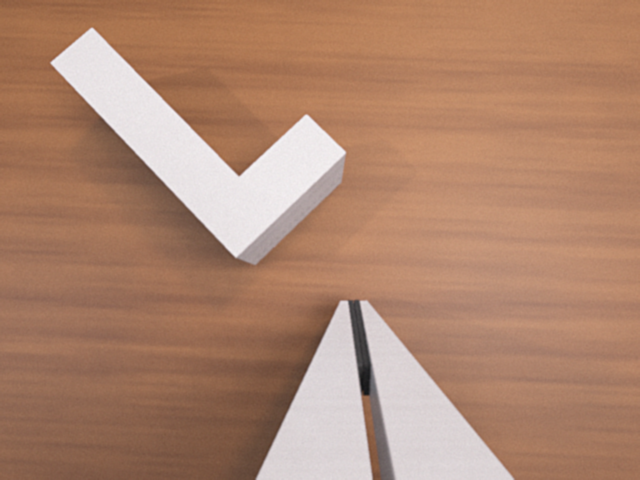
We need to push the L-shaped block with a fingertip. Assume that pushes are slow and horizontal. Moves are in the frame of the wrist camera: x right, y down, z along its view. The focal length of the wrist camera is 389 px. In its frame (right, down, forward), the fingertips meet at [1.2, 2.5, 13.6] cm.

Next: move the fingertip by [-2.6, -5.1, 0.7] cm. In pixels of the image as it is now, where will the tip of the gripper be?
[279, 170]

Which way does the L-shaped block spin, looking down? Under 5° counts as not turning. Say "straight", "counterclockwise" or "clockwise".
counterclockwise
